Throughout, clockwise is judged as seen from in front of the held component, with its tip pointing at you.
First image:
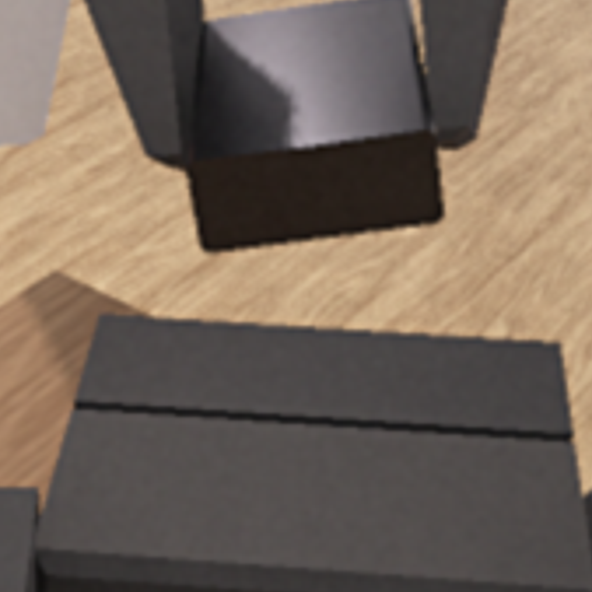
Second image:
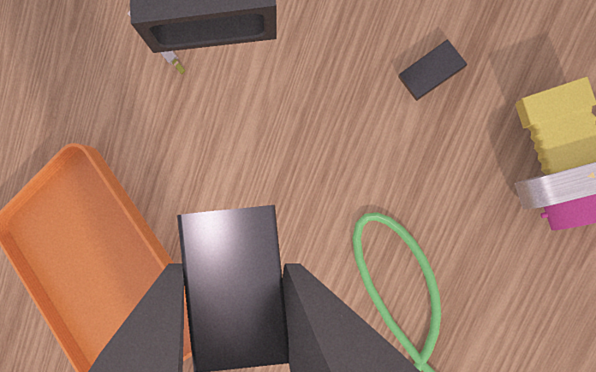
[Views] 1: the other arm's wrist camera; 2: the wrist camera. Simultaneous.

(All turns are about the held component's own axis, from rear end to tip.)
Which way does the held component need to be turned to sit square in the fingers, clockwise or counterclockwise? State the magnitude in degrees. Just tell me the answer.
0°
